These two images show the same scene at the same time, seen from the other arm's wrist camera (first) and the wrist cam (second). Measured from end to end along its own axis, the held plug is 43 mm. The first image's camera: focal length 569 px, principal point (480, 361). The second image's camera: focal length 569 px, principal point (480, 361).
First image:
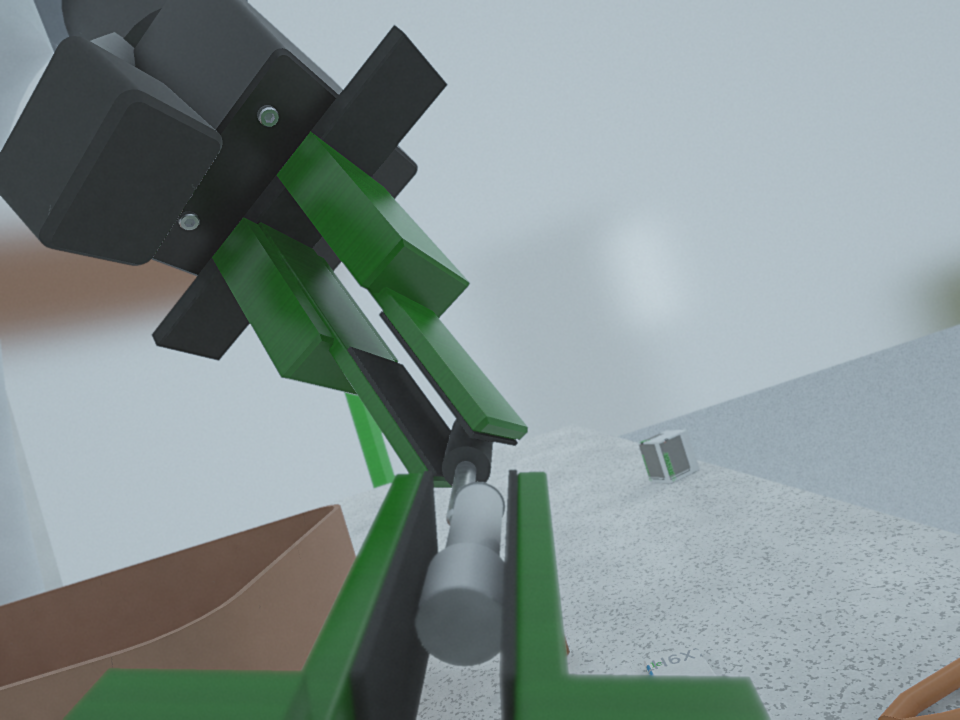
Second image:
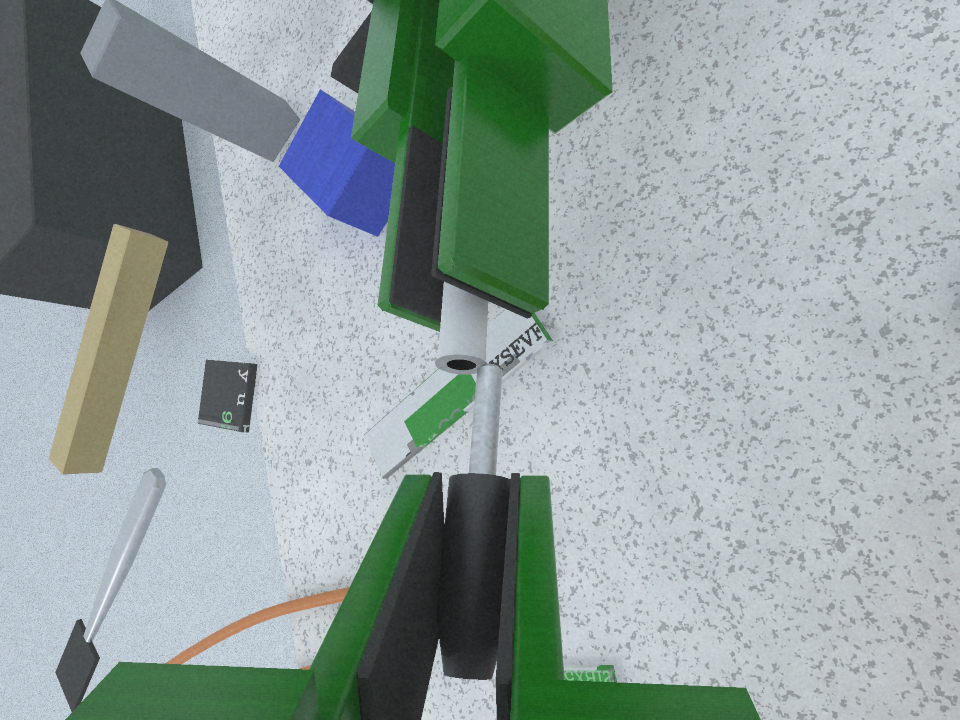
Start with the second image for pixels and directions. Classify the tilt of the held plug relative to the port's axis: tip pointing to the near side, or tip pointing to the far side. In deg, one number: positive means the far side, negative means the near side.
2

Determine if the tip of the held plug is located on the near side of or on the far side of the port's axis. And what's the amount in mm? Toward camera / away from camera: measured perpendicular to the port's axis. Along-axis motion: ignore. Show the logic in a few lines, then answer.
The second image: tip at (490, 367), port at (461, 364)
The first image: tip at (457, 520), port at (478, 506)
Let g be the gap along the axis, d the offset away from the second image's camera, and s the offset to the right in the second image
s ≈ 4.5 mm
In the second image it looks 0.1 mm out along the axis: 0.93 g + 0.36 d - 0.01 s = 0.1
In the first image it looks -3.1 mm across the axis (right is positive): 0.87 d - 0.49 s = -3.1
Solving: g = 0.6 mm, d = -1.0 mm
Answer: 1.0 mm to the near side
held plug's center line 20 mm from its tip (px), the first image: (467, 464)
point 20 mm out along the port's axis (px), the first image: (485, 455)
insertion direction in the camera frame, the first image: [-0.07, 0.25, -0.97]
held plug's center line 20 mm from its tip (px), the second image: (480, 494)
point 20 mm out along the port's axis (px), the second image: (453, 491)
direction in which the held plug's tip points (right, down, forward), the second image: [0.07, -0.91, 0.40]
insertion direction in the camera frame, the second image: [0.04, -0.93, 0.37]
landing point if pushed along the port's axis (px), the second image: (490, 363)
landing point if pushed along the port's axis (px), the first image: (457, 522)

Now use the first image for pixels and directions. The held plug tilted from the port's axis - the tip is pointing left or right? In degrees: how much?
1 degree right

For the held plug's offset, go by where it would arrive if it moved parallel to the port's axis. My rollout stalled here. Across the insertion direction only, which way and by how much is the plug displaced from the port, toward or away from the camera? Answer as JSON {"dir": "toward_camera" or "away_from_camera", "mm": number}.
{"dir": "away_from_camera", "mm": 3.6}

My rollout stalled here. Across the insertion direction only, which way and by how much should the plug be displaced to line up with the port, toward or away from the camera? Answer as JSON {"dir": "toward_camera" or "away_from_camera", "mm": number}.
{"dir": "toward_camera", "mm": 3.6}
